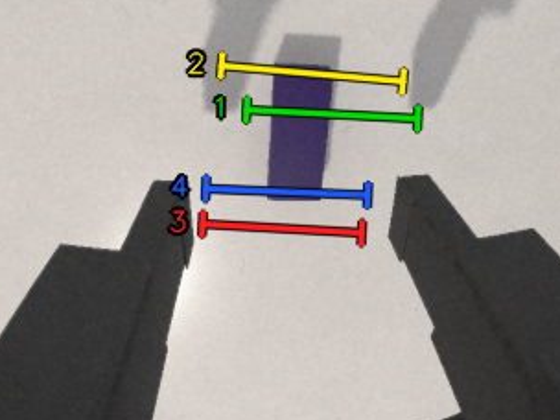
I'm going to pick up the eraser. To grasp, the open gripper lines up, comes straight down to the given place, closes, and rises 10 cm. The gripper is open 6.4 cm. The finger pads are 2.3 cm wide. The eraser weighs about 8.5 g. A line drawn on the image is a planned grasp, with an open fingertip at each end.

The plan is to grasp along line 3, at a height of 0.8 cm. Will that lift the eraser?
No
